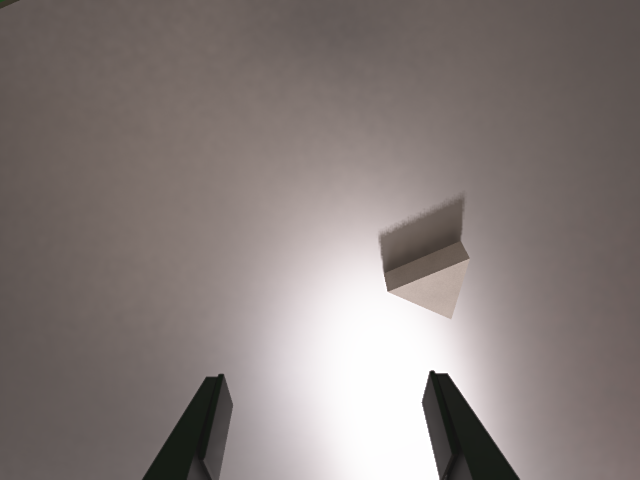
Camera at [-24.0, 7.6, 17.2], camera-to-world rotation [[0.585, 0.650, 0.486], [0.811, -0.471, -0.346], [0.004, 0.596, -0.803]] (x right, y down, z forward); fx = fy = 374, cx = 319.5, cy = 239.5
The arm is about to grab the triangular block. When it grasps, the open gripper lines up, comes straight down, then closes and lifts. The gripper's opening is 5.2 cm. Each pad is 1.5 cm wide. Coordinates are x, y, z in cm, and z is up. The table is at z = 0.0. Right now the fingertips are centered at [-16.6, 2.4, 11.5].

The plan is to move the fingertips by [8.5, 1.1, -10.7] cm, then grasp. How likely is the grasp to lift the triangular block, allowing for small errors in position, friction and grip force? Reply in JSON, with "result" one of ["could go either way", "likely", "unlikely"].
{"result": "likely"}
